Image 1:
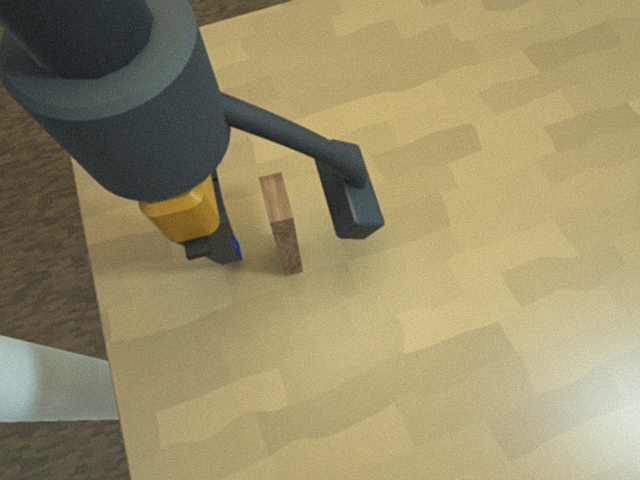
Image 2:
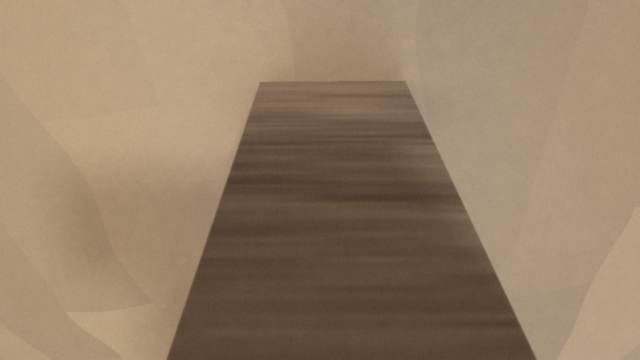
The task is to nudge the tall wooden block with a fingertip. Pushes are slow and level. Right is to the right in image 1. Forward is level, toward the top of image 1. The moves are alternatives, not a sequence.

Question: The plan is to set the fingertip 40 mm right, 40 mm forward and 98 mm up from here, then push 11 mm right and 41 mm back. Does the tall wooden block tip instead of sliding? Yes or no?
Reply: Yes

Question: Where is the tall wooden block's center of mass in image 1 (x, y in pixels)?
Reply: (284, 231)

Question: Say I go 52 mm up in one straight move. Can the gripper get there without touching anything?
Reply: Yes

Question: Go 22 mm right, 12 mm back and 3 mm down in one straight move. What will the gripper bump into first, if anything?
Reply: Nothing

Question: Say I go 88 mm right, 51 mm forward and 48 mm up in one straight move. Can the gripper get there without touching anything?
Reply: No.
